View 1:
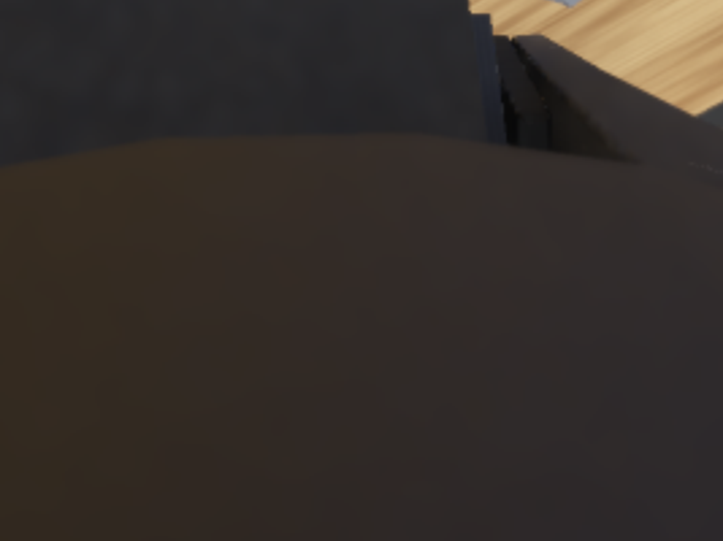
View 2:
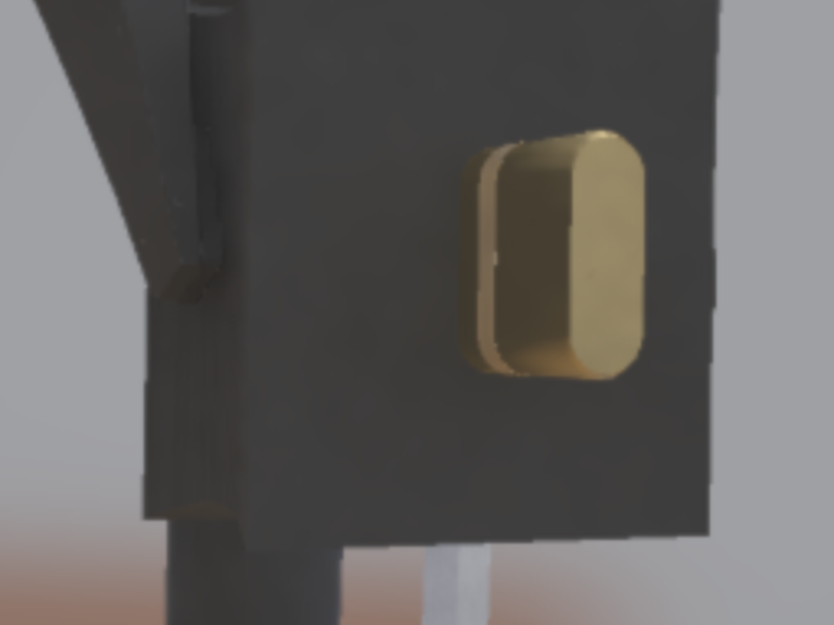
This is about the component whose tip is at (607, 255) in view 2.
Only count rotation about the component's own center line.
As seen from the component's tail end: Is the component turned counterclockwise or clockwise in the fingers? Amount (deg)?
Clockwise, 4°
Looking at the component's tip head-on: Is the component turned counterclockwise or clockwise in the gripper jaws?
Counterclockwise
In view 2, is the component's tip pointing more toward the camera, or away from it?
Toward
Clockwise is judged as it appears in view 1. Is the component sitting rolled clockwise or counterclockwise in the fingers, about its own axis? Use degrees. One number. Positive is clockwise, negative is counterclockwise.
+4
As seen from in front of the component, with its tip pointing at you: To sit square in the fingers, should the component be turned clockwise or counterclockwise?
Clockwise
